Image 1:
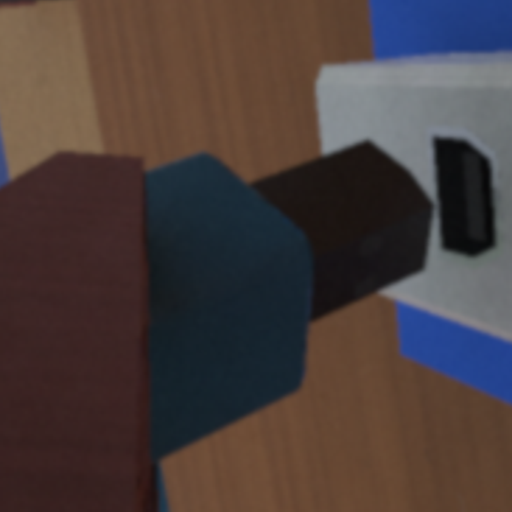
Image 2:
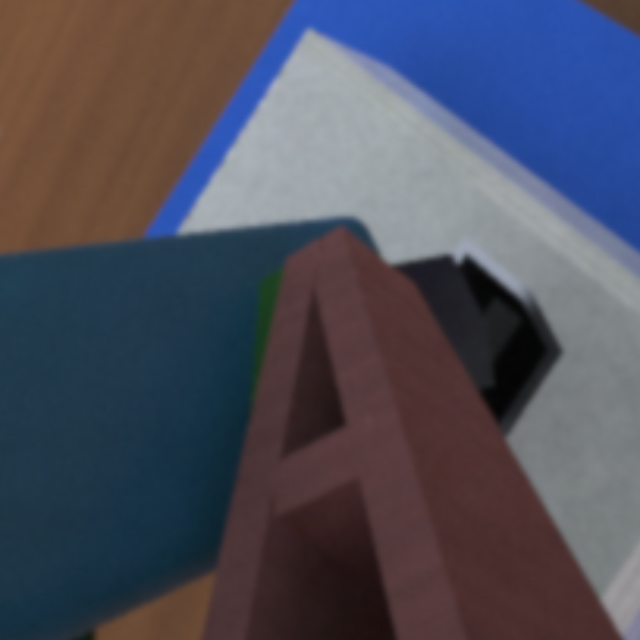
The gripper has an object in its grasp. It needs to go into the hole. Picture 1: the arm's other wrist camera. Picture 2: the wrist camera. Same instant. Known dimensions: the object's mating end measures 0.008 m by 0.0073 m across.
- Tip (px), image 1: (398, 210)
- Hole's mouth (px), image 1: (464, 198)
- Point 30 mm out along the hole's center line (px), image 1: (44, 270)
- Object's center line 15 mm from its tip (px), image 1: (217, 286)
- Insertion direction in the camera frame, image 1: [0.88, -0.18, 0.44]
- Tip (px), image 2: (428, 341)
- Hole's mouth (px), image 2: (473, 350)
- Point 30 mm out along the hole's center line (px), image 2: (145, 286)
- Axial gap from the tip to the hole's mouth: 5 mm
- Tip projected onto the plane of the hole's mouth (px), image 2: (472, 350)
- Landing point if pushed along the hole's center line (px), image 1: (464, 198)
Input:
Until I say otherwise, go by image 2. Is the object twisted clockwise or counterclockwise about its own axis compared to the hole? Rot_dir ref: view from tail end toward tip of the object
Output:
Clockwise
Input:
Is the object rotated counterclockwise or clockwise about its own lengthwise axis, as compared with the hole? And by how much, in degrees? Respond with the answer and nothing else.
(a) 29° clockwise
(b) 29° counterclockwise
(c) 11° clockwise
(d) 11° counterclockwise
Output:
a
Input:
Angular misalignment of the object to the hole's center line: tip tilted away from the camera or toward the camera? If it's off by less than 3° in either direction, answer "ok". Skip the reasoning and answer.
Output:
Away
